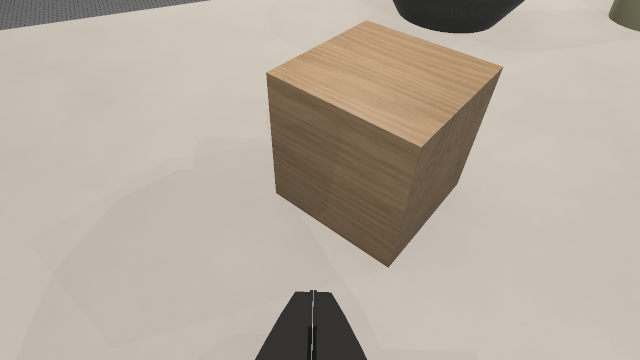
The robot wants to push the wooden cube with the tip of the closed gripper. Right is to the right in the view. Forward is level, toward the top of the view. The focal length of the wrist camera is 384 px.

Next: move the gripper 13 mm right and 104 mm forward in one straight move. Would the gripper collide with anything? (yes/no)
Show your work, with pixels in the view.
Path of the gripper's tip: (312, 313) to (340, 125)
Height above the table: 9 mm to 9 mm
After 36 mm, a finger hits the wooden cube at (340, 209).
Answer: yes
